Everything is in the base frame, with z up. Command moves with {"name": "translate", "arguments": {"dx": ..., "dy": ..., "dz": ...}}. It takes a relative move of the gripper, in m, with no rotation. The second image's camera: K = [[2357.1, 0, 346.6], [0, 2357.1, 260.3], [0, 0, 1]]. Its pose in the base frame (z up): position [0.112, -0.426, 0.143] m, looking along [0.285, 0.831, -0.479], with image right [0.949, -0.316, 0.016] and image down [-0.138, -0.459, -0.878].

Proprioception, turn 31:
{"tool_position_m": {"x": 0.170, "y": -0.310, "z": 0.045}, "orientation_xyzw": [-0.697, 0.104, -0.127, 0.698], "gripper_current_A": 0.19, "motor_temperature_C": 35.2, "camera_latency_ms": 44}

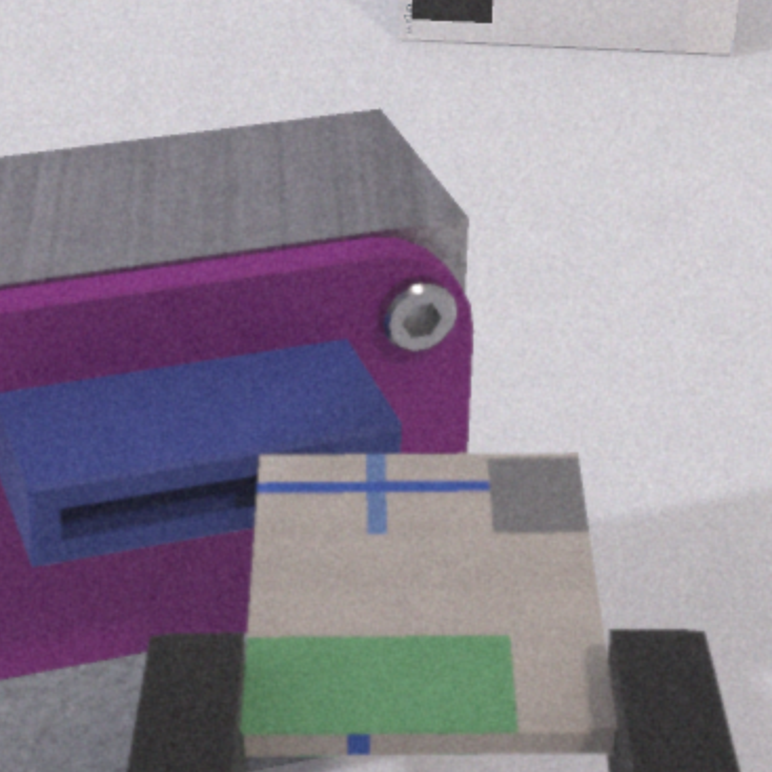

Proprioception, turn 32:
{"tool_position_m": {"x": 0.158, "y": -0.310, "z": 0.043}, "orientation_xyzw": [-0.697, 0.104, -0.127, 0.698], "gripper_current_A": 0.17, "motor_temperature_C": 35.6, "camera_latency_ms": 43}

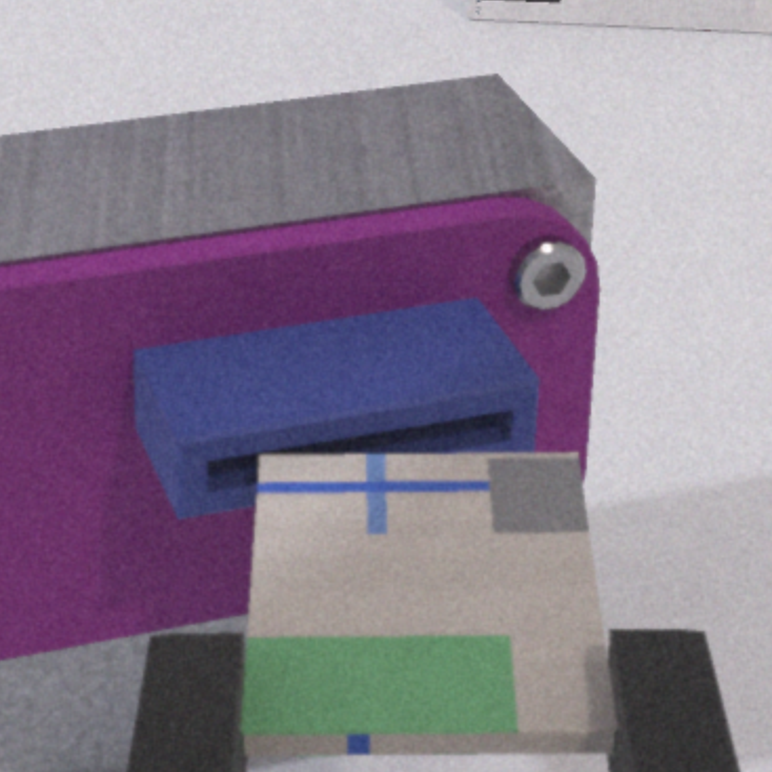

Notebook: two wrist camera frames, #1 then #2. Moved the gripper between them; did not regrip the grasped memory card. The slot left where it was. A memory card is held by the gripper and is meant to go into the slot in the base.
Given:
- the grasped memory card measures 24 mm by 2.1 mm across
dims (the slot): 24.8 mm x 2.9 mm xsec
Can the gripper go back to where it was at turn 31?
{"name": "translate", "arguments": {"dx": 0.012, "dy": 0.000, "dz": 0.002}}

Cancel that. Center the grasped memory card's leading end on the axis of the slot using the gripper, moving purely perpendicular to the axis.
{"name": "translate", "arguments": {"dx": -0.003, "dy": 0.000, "dz": -0.001}}
